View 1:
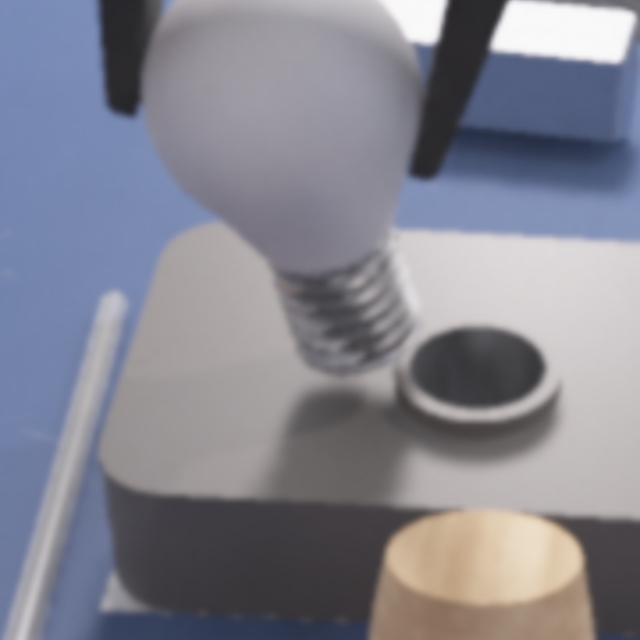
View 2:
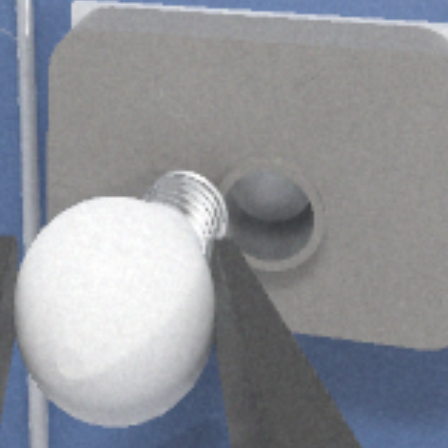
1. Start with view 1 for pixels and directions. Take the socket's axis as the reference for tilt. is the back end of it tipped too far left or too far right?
left
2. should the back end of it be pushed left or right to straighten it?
right
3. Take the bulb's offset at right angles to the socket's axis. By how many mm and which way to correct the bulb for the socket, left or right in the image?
15 mm right
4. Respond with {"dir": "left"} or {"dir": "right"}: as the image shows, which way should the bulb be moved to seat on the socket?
{"dir": "right"}
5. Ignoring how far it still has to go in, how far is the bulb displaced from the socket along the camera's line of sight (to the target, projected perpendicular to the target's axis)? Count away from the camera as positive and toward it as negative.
+3 mm
